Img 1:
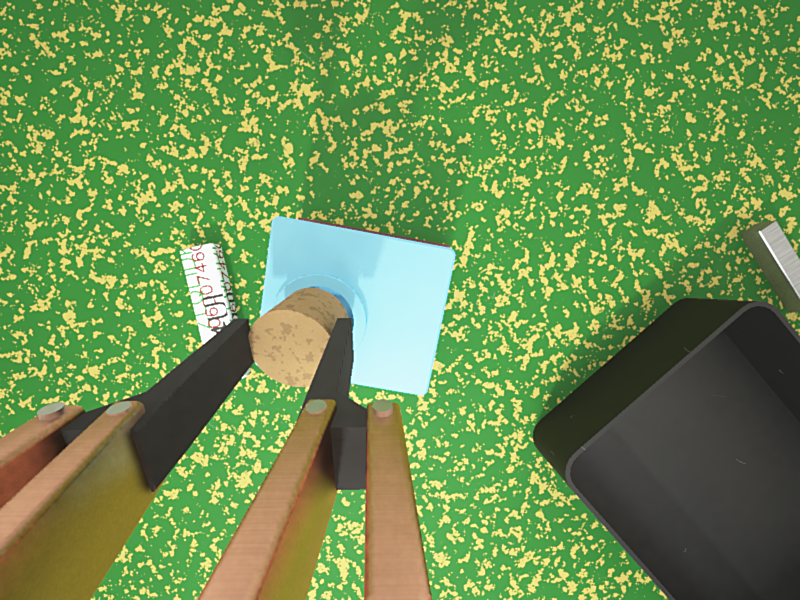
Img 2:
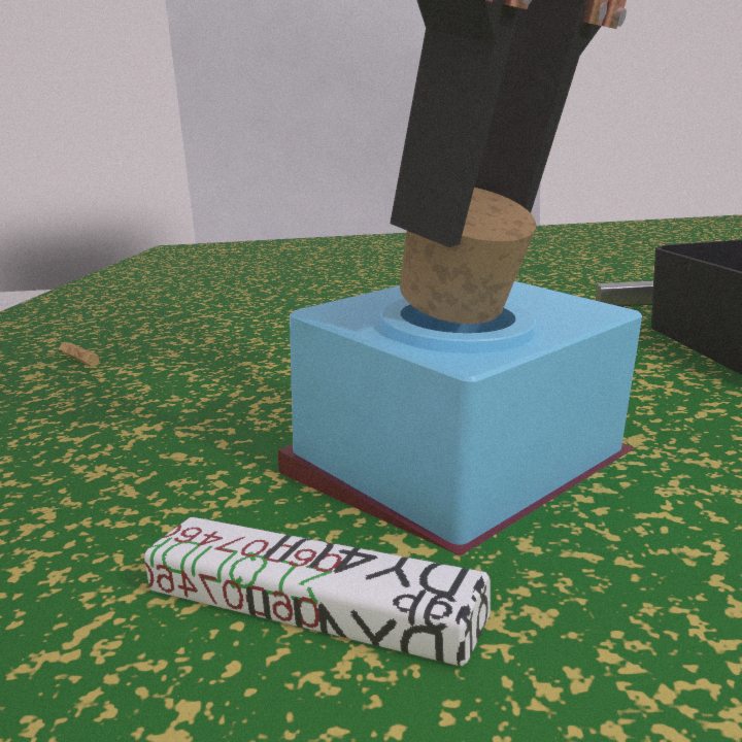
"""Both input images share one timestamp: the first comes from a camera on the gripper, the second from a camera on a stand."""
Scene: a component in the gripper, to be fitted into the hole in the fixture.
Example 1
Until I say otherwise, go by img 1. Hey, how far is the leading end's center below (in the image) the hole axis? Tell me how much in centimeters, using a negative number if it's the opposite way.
-0.25
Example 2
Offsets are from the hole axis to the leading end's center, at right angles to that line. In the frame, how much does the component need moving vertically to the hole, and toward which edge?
2.5 mm, toward the bottom edge
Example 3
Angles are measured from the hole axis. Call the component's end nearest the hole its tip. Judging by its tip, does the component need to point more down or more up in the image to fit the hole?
down
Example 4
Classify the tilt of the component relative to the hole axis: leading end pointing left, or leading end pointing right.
Right
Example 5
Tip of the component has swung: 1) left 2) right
2
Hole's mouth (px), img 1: (318, 321)
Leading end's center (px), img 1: (315, 318)
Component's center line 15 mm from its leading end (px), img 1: (303, 335)
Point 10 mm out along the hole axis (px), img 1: (312, 326)
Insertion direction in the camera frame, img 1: [0.00, -0.15, 0.99]
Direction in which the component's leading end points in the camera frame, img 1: [0.12, -0.40, 0.91]
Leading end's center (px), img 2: (451, 294)
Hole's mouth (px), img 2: (457, 314)
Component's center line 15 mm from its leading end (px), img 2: (463, 249)
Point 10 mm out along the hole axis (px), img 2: (459, 281)
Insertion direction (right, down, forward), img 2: [-0.02, 0.93, 0.37]
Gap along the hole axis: 0.56 cm
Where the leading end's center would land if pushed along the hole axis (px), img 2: (450, 313)
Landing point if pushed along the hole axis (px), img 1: (318, 316)
